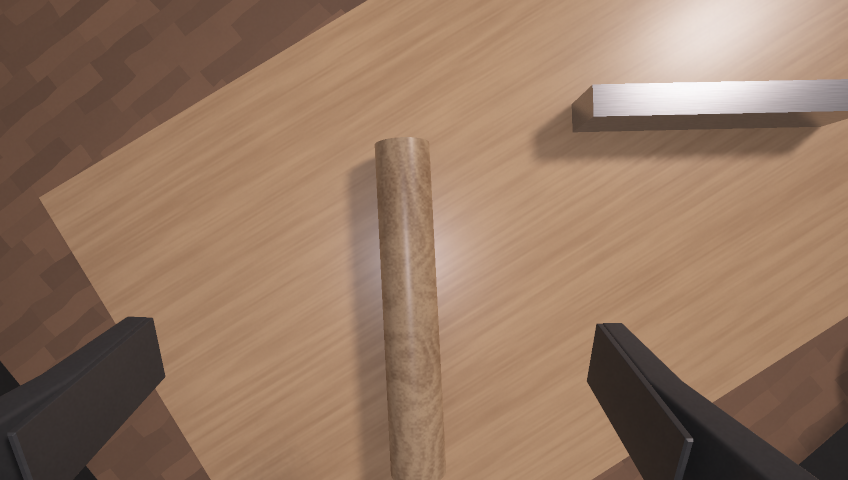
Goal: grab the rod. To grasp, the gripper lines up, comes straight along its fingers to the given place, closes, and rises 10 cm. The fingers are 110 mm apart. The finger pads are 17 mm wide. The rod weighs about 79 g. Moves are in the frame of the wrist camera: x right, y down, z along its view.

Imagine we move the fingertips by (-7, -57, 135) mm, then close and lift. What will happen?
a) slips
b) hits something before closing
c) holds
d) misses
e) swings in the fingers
c
